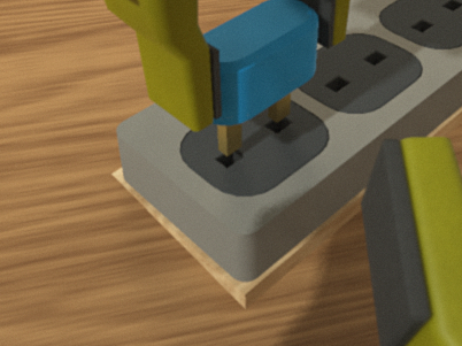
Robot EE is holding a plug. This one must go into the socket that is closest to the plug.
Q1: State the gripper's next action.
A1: It's lined up and straight, so push it straight in.
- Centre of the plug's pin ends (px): (255, 132)
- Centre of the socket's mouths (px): (255, 140)
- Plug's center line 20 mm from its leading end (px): (255, 83)
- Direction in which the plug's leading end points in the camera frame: [0.03, 0.83, 0.56]
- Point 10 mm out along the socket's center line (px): (254, 116)
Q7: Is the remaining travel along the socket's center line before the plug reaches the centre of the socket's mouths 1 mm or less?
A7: No
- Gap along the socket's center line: 3.0 mm
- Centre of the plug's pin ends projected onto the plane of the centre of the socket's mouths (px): (255, 139)
